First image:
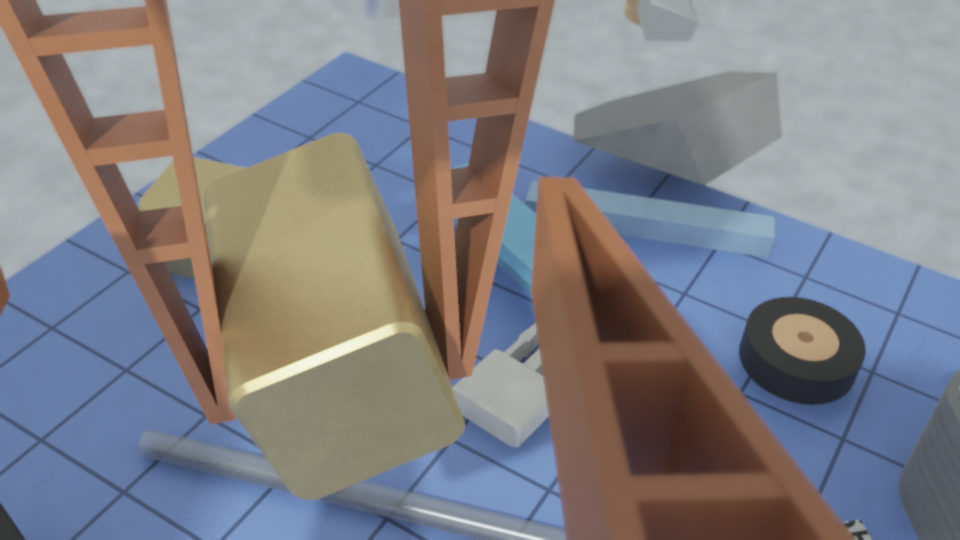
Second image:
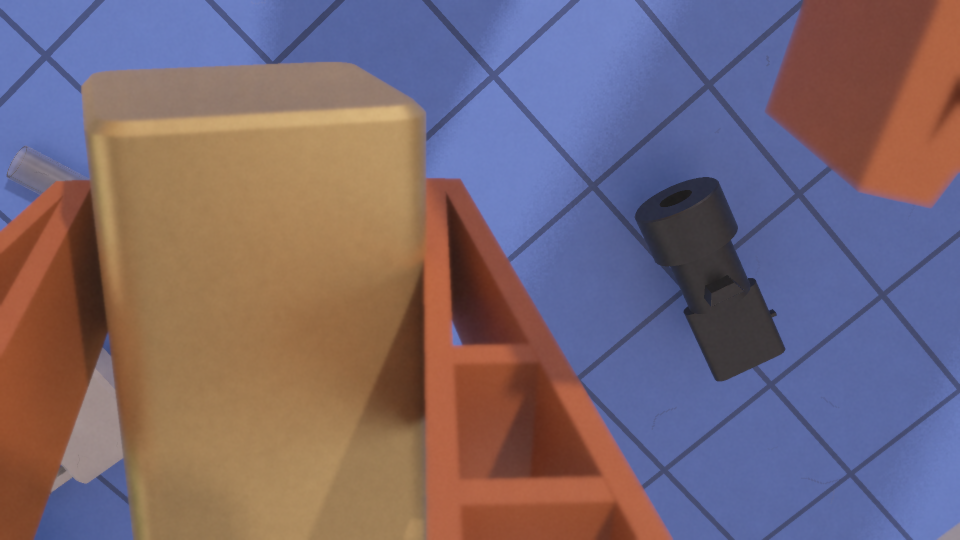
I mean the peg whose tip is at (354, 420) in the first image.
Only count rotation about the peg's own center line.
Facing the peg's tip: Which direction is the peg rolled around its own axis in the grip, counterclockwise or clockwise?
Counterclockwise
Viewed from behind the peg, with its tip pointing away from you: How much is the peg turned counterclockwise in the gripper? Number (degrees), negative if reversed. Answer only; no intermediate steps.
-18
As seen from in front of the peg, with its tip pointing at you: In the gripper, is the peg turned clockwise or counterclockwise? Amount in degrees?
Counterclockwise, 18 degrees
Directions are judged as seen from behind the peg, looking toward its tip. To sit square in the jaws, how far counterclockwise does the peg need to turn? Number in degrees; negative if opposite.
18
